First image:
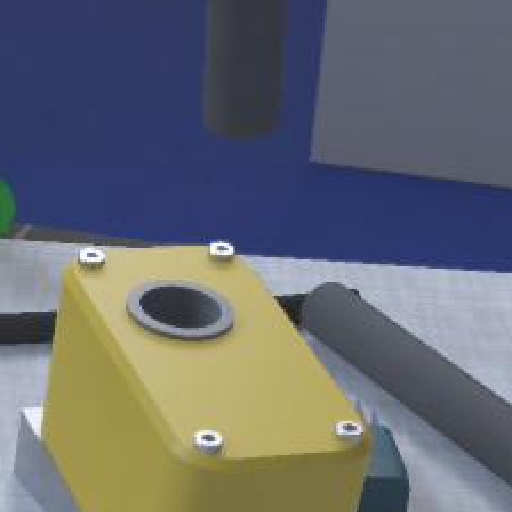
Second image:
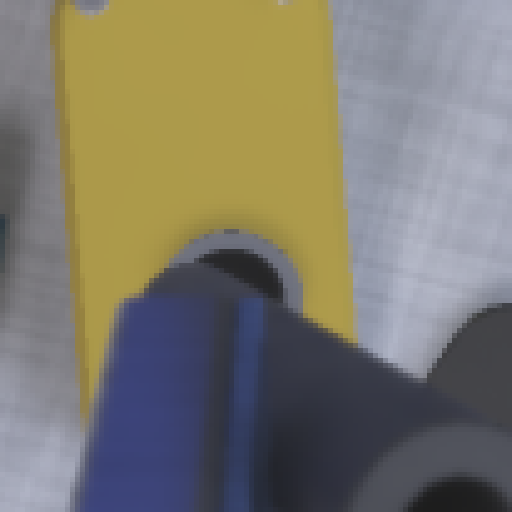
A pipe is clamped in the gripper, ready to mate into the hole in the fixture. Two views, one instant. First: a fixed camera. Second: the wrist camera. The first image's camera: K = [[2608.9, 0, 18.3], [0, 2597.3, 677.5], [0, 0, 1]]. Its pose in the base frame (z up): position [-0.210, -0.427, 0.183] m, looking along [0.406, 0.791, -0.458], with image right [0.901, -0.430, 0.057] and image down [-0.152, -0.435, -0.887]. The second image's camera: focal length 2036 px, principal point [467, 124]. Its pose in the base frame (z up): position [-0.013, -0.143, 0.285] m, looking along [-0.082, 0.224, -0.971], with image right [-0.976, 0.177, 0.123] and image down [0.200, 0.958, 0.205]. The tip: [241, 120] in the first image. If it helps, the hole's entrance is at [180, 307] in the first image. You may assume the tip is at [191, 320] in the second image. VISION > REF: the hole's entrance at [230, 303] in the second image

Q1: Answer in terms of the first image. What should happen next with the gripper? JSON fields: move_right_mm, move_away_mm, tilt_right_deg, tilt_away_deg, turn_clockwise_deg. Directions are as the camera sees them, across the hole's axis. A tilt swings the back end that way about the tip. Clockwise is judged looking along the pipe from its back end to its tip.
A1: {"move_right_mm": -4.3, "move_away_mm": 0.1, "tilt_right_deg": 7, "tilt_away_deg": 3, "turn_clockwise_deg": 0}
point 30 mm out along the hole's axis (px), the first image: [210, 143]
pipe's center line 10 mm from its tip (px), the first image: [244, 62]
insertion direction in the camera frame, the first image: [-0.12, 0.78, 0.61]
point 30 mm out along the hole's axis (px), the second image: [229, 330]
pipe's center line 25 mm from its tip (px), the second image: [221, 345]
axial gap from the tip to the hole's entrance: 35 mm
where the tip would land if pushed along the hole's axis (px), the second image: [198, 291]
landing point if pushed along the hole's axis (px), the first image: [206, 311]
